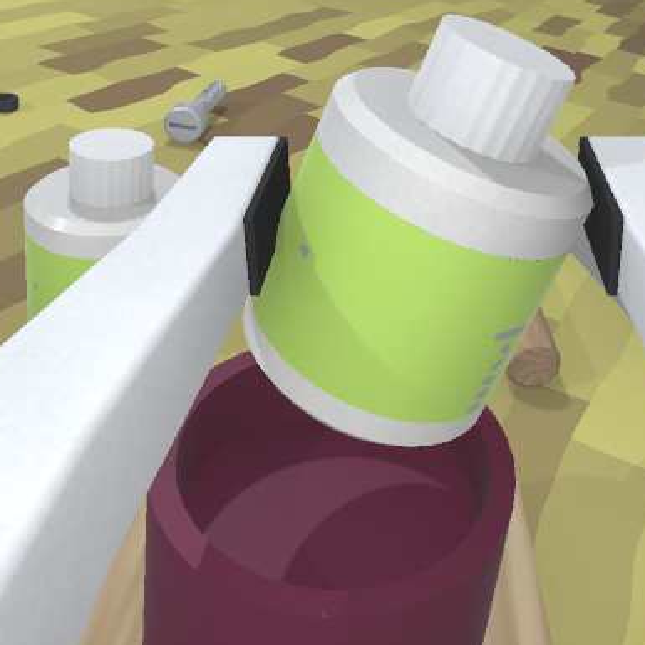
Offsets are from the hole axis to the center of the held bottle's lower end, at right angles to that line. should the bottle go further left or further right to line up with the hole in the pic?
further left
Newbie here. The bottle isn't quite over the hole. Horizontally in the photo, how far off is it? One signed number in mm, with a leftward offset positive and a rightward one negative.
-1.9 mm
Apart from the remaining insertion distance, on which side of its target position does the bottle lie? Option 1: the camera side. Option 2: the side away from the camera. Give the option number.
2
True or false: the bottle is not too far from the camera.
False
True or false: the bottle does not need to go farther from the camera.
True
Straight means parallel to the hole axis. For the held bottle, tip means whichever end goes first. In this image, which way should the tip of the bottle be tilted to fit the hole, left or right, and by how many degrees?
Right, 15 degrees
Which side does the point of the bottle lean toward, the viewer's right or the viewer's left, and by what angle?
The viewer's left, 15°
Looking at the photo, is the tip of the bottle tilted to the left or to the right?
To the left.
